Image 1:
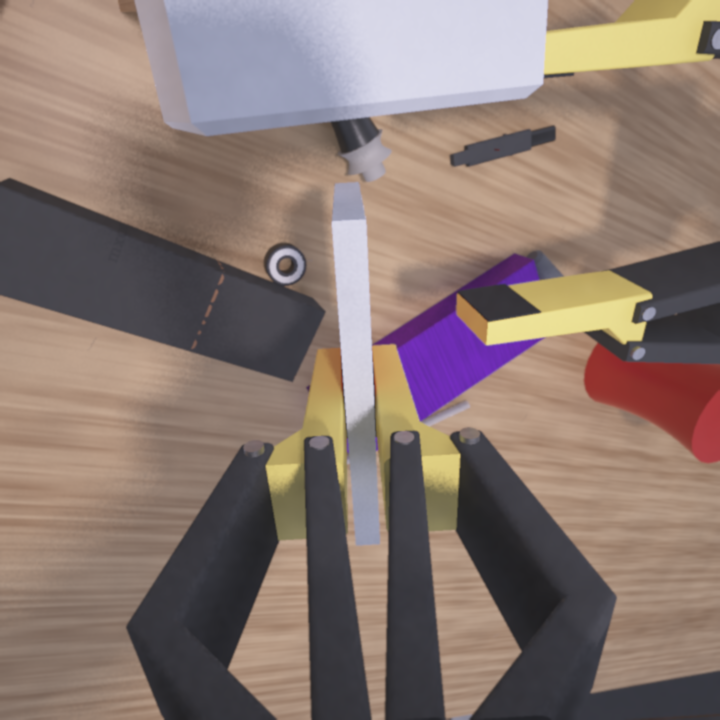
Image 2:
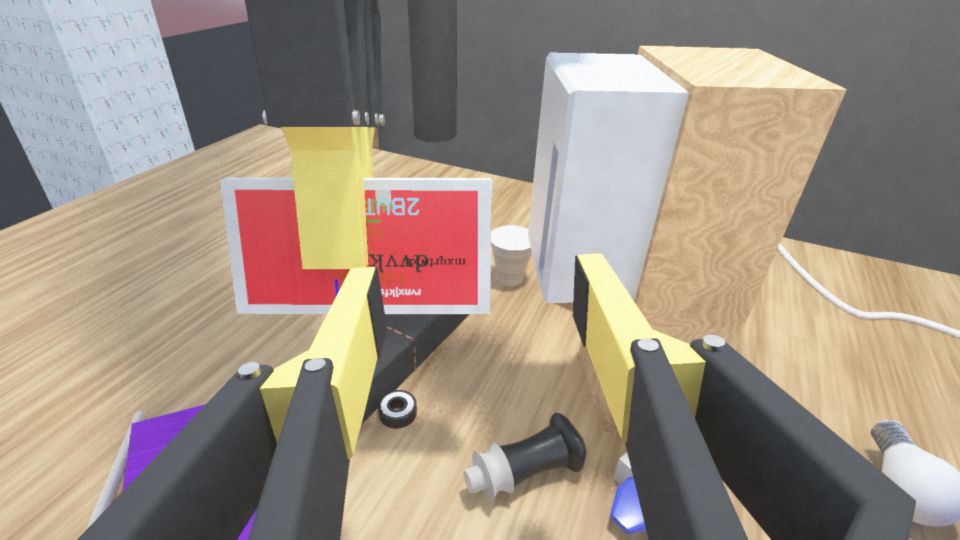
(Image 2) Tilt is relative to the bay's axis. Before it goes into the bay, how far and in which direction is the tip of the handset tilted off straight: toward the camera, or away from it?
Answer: 3° toward the camera
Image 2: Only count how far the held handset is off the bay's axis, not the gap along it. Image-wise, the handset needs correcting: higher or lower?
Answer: Higher
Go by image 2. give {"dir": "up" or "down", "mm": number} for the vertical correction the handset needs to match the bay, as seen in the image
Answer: {"dir": "up", "mm": 12.3}
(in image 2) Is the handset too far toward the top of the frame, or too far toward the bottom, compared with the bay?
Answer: Too far toward the bottom
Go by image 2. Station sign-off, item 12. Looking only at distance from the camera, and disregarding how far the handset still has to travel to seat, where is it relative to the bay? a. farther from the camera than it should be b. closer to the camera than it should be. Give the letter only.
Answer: a
